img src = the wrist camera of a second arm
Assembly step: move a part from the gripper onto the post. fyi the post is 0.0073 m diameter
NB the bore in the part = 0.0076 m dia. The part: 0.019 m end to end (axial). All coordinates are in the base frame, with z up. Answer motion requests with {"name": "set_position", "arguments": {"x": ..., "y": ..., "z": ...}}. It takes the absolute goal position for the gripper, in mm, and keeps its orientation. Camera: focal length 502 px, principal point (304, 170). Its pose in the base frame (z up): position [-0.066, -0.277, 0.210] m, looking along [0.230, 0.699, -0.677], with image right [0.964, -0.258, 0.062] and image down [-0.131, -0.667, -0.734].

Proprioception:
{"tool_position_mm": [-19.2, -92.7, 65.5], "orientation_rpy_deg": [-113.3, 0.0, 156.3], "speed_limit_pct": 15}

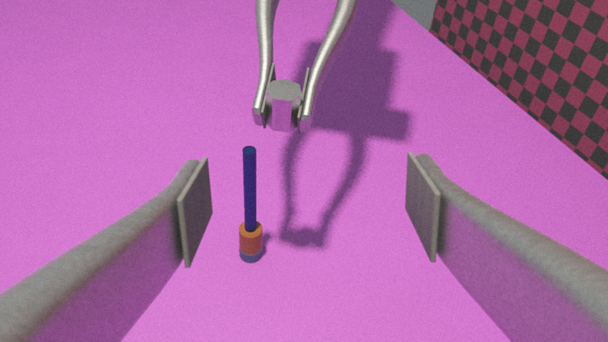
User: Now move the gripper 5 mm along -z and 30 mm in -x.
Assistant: {"name": "set_position", "arguments": {"x": -49.2, "y": -92.7, "z": 60.5}}

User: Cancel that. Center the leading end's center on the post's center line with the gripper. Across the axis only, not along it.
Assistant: {"name": "set_position", "arguments": {"x": -33.9, "y": -83.2, "z": 65.5}}
